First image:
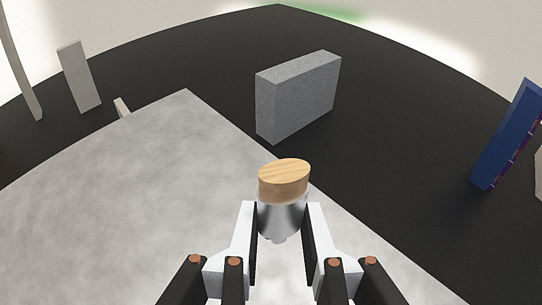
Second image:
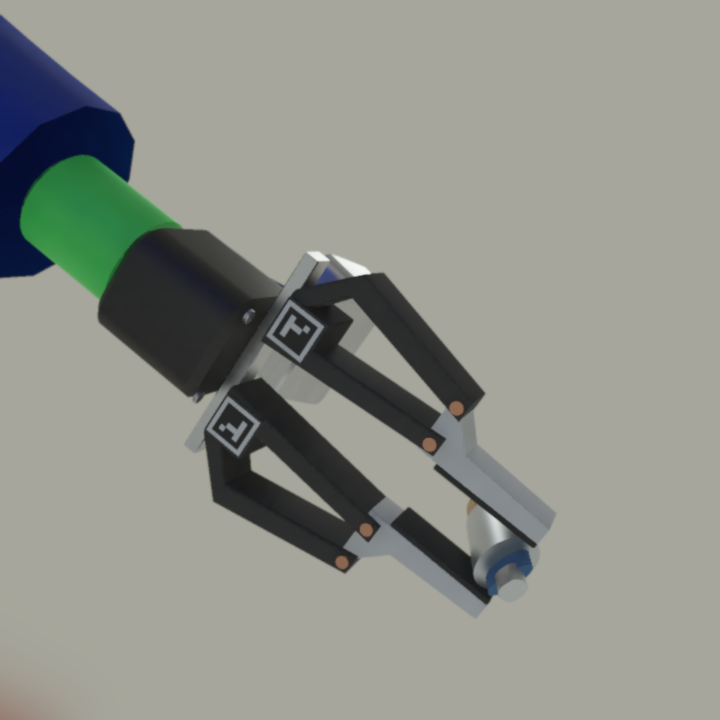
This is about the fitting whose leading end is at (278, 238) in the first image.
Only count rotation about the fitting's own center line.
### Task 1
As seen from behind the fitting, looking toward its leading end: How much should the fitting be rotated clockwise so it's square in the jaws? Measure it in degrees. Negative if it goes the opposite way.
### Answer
18
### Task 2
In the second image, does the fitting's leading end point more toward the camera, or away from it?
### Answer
toward
